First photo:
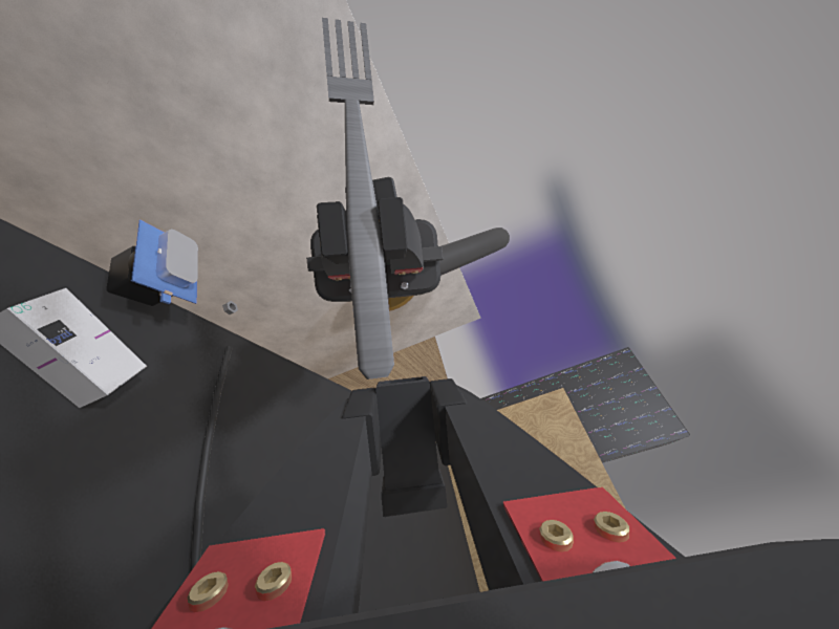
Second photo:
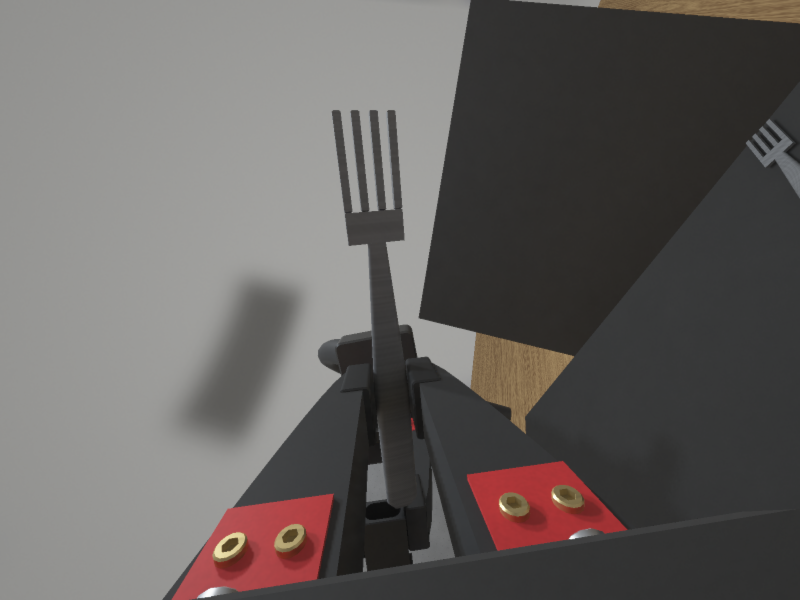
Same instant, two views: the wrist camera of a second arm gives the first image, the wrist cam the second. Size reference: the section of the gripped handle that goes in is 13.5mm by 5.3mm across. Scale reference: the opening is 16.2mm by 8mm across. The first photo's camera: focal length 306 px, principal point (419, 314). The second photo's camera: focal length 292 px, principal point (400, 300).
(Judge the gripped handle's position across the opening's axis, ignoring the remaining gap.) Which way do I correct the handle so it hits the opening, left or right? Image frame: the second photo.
left
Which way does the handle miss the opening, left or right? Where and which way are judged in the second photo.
right
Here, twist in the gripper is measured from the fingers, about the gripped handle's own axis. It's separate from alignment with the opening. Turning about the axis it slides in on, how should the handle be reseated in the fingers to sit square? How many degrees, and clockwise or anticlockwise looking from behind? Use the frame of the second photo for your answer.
9 degrees clockwise
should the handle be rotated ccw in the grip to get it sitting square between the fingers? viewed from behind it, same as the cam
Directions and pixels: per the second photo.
no
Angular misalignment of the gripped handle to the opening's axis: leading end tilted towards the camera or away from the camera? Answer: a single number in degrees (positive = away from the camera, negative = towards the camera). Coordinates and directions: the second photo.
+3
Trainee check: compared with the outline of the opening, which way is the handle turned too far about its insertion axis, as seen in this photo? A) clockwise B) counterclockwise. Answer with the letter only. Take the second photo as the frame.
B
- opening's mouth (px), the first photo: (402, 380)
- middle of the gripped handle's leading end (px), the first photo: (377, 377)
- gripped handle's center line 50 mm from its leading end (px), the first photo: (365, 248)
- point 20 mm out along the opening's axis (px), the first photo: (397, 327)
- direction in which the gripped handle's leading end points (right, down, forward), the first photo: [0.11, 0.99, -0.12]
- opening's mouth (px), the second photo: (382, 510)
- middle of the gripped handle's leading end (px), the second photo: (402, 503)
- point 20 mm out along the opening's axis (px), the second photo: (377, 472)
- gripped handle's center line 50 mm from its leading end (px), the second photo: (393, 407)
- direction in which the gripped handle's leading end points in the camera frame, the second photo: [0.08, 0.95, 0.29]
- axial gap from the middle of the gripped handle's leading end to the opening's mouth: 2.1 mm
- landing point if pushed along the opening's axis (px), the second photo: (403, 507)
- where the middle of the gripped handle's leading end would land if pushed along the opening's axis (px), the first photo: (377, 383)
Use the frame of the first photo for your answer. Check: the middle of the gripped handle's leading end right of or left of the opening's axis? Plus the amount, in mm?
left, 9.1 mm
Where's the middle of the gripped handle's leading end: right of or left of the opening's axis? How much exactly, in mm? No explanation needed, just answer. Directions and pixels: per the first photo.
left, 9.1 mm
